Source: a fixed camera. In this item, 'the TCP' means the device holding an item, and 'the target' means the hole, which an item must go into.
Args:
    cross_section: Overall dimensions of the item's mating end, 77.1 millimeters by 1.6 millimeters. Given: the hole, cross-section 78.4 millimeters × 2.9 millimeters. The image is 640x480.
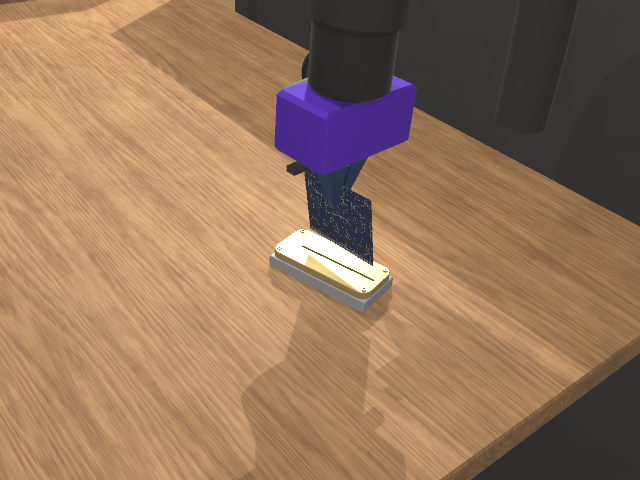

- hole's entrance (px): (337, 262)
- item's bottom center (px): (340, 246)
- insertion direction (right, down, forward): [-0.08, 0.82, 0.57]
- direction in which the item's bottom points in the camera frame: [0.07, 0.76, 0.64]
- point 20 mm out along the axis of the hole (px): (339, 244)
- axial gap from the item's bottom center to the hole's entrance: 16.4 mm
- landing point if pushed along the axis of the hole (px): (339, 261)
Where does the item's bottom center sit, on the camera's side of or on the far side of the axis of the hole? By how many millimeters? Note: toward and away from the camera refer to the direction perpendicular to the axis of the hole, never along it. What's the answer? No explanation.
far side, 2.7 mm
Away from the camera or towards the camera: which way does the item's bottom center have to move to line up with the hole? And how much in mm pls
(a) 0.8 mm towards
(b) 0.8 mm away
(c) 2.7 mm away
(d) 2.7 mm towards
d
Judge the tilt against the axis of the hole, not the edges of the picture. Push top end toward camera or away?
away
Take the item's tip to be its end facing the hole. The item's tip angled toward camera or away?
away
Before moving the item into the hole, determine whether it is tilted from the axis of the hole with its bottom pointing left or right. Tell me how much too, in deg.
right, 8°
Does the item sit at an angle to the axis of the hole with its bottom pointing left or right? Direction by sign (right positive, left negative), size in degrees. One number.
8
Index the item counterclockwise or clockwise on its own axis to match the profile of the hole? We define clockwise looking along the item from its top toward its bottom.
counterclockwise
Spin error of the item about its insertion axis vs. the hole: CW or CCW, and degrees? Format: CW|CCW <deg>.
CW 11
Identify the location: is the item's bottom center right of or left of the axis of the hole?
right
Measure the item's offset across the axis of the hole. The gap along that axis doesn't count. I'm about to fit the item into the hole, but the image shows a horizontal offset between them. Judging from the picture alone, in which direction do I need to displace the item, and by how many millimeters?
Left, 1.4 mm.
